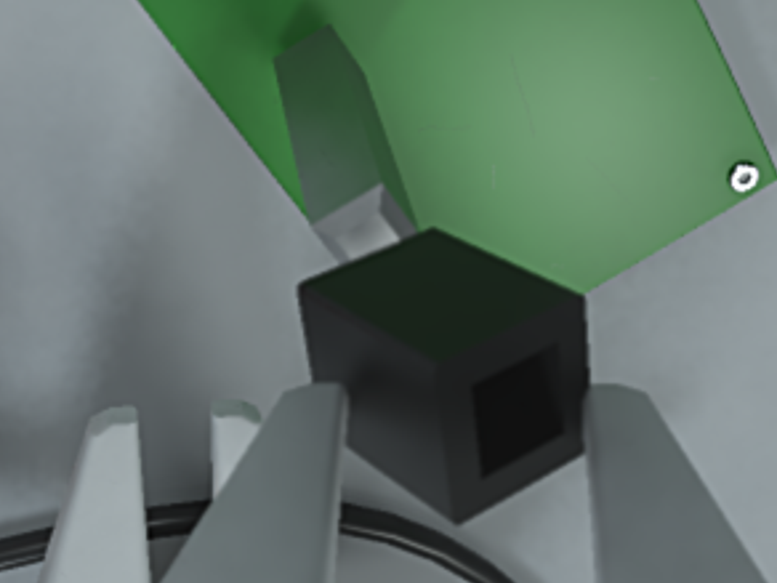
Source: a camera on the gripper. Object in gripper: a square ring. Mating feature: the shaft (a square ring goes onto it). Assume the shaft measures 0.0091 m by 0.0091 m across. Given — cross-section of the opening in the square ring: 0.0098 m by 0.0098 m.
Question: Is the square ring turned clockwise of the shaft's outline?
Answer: Yes.
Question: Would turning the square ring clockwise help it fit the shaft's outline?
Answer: No.
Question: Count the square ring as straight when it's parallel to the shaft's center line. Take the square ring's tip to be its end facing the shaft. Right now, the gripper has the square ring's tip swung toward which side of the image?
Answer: Left
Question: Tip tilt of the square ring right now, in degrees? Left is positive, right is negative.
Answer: +27.4°
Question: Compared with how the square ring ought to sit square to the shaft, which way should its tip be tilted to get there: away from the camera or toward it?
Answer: Toward it
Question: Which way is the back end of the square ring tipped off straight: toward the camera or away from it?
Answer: The back end is tipped toward the camera.
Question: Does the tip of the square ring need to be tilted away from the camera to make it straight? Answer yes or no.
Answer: no
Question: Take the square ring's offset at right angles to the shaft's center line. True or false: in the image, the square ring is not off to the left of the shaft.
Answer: False
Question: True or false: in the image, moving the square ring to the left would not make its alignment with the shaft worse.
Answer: False
